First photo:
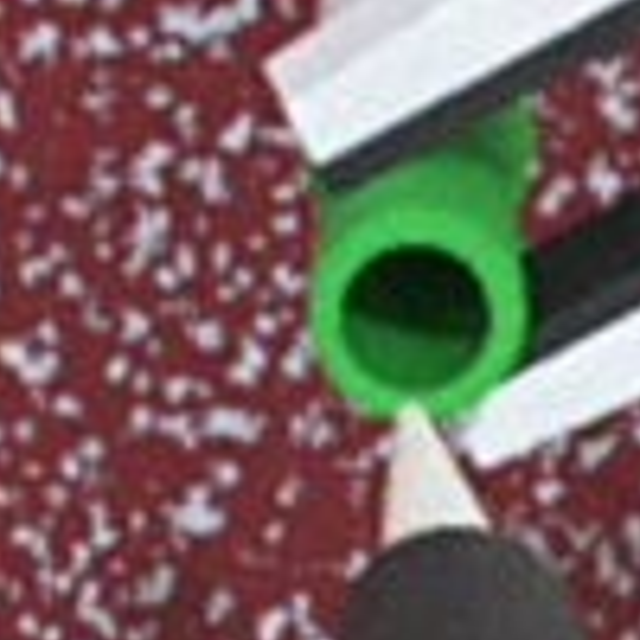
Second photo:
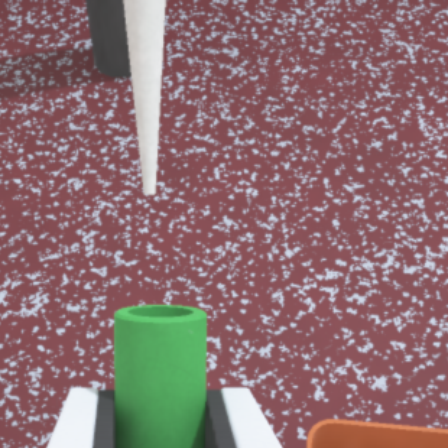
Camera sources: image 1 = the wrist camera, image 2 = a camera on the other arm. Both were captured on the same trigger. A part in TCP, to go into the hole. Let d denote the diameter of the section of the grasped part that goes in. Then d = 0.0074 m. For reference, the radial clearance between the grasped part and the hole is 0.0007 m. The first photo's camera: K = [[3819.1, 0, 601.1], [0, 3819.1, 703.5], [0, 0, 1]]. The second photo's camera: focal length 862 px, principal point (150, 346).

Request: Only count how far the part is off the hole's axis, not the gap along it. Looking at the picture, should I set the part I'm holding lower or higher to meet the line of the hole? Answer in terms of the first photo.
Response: higher
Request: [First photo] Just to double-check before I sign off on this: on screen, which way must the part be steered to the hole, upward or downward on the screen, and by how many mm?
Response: Upward, 1.8 mm
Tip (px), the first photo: (410, 417)
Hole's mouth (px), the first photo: (415, 318)
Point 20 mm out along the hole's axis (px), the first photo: (414, 404)
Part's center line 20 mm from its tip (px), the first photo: (432, 522)
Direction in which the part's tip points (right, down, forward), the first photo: [-0.10, -0.33, 0.94]
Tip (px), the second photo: (149, 193)
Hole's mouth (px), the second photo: (160, 311)
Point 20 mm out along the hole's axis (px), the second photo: (161, 160)
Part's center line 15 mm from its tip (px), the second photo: (146, 75)
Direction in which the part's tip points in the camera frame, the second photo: [0.03, 0.97, 0.25]
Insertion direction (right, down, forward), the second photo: [0.00, 0.98, 0.20]
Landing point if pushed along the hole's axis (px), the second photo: (149, 310)
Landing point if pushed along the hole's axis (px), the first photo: (411, 349)
